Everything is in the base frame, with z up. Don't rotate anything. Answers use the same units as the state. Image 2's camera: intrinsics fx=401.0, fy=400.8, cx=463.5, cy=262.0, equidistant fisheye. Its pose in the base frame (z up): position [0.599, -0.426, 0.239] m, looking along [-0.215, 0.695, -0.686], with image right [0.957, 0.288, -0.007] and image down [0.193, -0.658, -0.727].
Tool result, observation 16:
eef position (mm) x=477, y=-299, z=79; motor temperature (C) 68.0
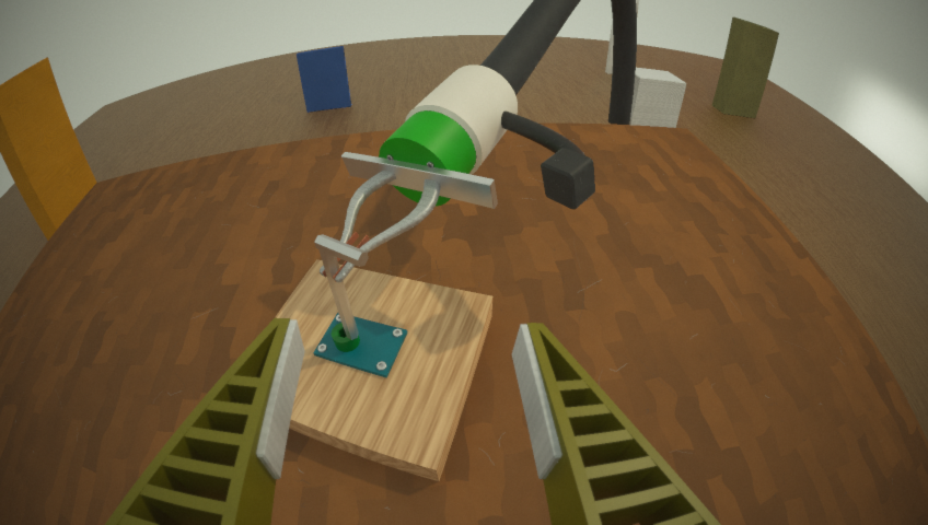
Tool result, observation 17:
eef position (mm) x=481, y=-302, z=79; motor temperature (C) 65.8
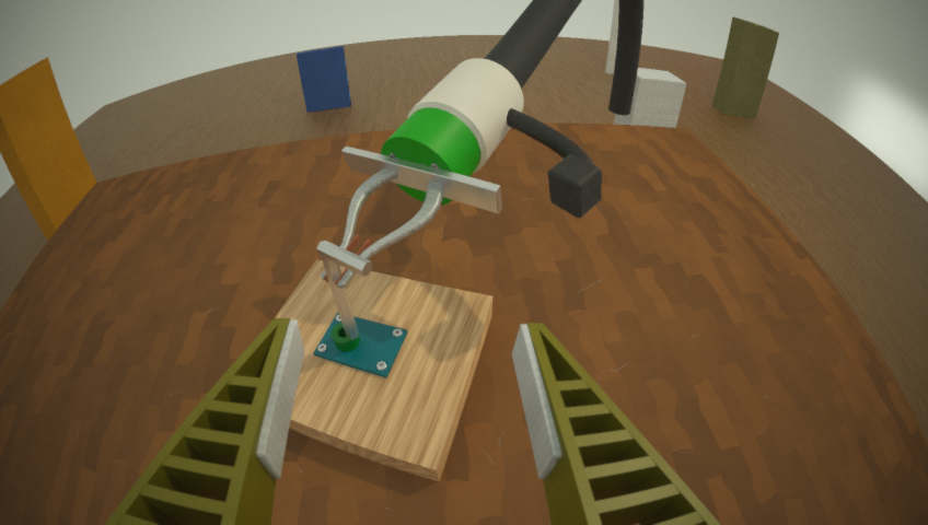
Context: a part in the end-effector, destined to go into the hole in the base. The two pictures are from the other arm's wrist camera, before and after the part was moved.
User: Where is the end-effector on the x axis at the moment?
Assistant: 481 mm
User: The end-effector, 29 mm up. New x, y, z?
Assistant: x=481, y=-302, z=108
